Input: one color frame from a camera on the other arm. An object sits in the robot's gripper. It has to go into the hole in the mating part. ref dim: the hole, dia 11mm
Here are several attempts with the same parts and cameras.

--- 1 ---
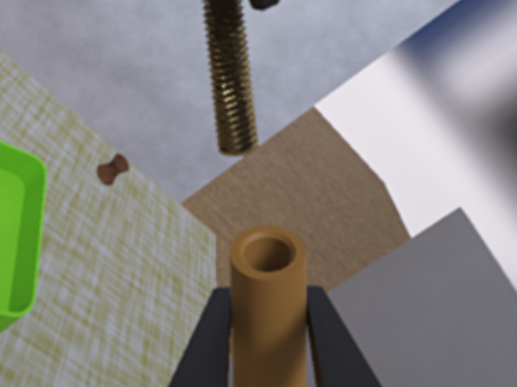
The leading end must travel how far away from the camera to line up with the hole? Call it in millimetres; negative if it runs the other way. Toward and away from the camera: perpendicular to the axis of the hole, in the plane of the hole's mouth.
-7.3

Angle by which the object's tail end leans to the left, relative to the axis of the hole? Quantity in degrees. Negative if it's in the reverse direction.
5

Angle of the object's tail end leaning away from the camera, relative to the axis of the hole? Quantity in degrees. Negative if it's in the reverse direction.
5
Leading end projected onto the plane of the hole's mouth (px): (240, 229)

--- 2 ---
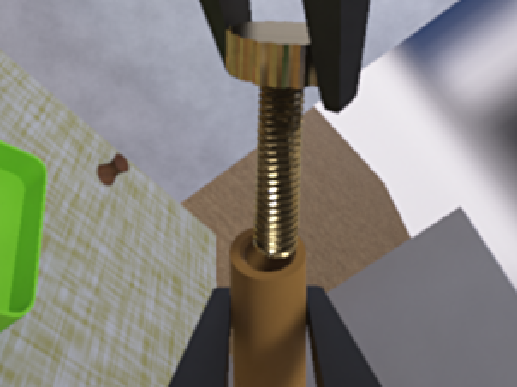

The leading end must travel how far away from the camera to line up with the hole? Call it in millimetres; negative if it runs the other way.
1.5

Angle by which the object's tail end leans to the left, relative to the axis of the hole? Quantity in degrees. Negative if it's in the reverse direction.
-3

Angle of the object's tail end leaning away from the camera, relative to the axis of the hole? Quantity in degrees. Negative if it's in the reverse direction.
3
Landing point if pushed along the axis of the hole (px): (275, 255)

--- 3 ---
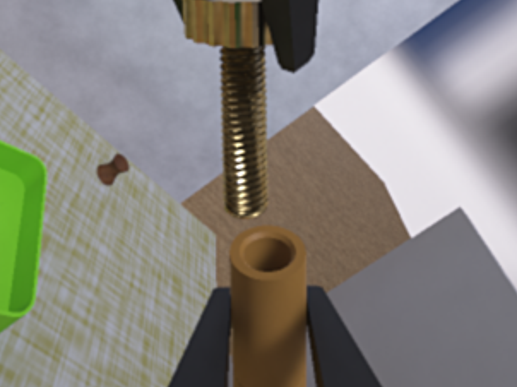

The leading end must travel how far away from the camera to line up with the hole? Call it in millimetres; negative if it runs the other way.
0.8

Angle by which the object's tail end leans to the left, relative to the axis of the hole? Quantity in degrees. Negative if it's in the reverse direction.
0

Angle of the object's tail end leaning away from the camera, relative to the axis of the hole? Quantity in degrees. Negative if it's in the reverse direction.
0
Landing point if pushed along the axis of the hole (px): (246, 253)

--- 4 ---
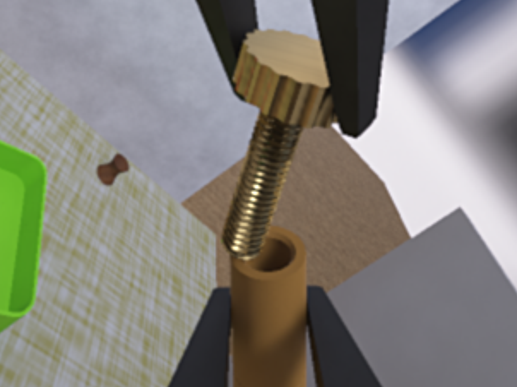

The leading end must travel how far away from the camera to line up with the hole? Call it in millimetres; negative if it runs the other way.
-0.7

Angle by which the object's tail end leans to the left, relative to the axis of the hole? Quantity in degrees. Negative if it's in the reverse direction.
-16

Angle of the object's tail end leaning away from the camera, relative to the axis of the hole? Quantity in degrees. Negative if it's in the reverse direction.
-8
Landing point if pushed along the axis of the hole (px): (241, 248)

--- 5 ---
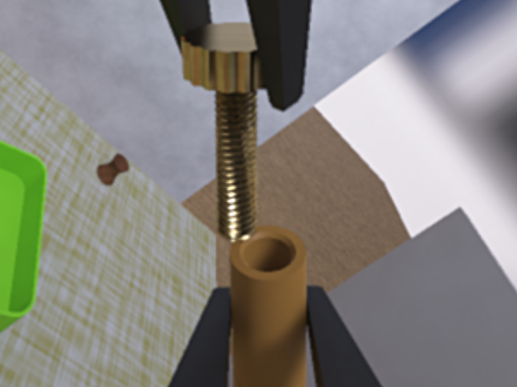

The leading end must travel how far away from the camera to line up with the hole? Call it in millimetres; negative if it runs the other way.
-6.9

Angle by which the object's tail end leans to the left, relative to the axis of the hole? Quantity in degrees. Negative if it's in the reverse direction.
-1

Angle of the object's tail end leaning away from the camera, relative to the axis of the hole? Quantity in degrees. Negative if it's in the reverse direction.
-1
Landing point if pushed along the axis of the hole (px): (236, 230)

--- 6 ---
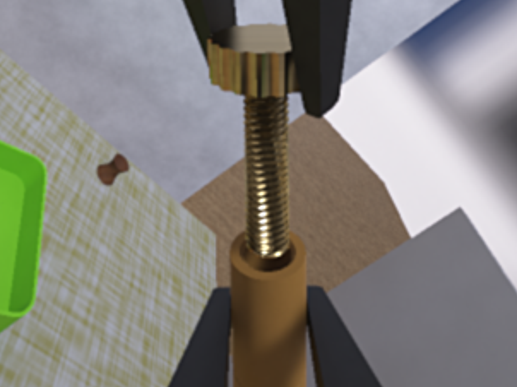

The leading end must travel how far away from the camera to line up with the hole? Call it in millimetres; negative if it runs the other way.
0.0

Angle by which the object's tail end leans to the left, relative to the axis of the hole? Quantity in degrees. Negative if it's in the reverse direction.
0

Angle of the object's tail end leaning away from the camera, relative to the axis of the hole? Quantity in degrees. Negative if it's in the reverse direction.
0
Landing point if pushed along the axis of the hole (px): (267, 250)

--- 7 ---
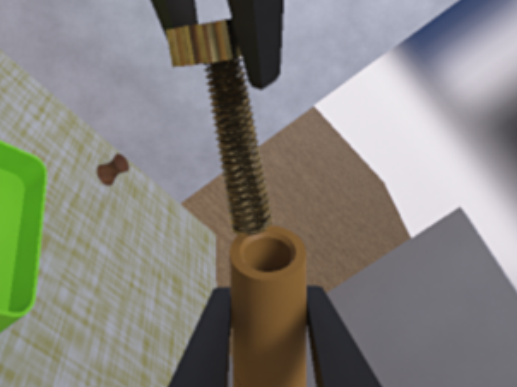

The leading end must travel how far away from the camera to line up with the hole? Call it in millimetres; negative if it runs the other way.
-2.9

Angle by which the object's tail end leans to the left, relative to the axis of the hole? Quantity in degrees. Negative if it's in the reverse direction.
10

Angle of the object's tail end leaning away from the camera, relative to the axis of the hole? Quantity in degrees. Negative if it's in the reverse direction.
13
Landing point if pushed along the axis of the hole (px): (252, 241)

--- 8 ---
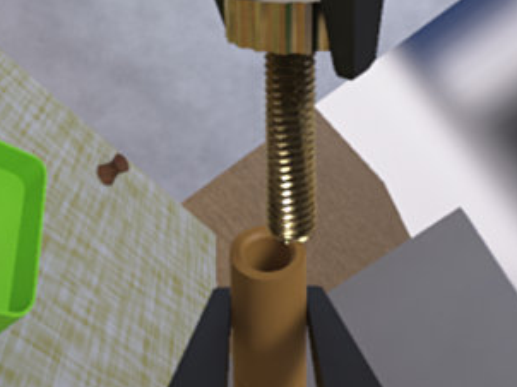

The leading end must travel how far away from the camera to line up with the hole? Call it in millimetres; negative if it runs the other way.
10.1

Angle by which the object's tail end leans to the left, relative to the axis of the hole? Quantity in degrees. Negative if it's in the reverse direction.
0

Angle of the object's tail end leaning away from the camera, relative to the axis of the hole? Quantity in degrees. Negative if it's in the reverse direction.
0
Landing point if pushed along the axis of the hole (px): (291, 286)
